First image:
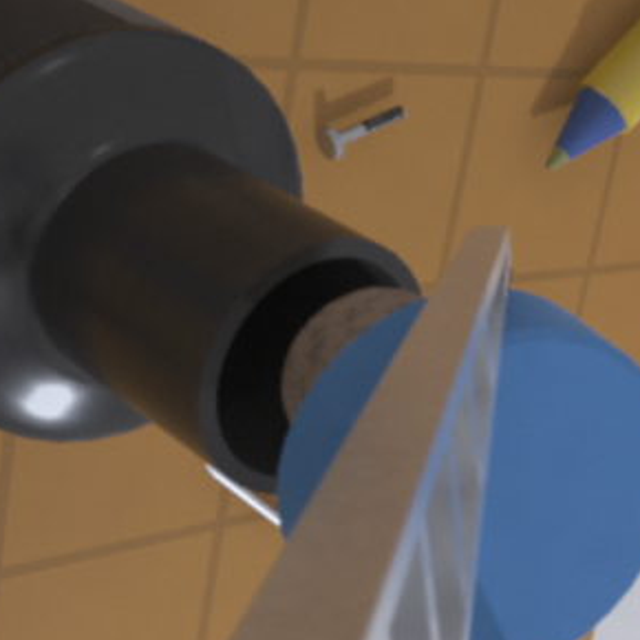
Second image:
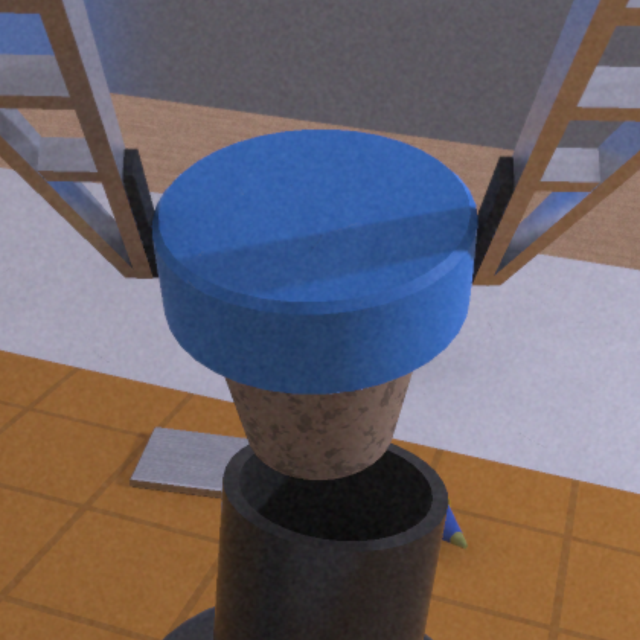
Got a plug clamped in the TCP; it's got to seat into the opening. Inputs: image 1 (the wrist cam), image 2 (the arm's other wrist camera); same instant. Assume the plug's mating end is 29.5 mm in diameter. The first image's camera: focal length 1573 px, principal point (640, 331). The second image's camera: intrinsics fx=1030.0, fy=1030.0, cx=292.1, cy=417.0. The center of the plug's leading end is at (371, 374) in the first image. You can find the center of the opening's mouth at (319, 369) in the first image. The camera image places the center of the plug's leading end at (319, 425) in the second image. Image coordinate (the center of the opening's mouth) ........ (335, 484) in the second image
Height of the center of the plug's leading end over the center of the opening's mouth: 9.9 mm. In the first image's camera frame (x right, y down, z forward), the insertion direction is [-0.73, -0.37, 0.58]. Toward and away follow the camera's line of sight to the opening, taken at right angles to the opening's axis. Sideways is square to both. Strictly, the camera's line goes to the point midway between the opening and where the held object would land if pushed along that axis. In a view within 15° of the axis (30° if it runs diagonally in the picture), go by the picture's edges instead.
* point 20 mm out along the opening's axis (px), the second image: (349, 369)
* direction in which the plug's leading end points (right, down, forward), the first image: [-0.51, -0.36, 0.78]
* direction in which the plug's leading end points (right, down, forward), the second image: [0.04, 0.72, 0.70]

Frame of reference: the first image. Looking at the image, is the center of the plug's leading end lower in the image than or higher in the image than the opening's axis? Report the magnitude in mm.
higher, 2.9 mm

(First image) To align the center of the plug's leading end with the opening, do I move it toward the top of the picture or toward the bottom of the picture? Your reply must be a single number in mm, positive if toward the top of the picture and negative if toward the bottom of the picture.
-2.9
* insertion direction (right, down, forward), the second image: [-0.08, 0.88, 0.47]

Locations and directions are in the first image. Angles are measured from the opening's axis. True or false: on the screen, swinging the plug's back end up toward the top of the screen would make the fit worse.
False
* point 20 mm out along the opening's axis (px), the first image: (420, 433)
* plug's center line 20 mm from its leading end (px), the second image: (316, 323)
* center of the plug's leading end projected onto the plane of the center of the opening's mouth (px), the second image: (313, 480)
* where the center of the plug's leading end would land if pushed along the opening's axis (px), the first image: (322, 343)
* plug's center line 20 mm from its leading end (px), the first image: (437, 441)

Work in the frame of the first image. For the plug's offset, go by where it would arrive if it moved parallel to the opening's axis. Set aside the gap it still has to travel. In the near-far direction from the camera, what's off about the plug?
It's too near the camera.

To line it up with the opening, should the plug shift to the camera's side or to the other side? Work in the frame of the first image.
the other side

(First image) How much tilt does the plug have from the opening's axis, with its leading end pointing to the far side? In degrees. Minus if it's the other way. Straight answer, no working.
15.7

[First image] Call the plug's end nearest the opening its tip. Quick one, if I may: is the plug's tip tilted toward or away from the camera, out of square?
Away

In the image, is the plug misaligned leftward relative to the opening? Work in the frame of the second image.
Yes
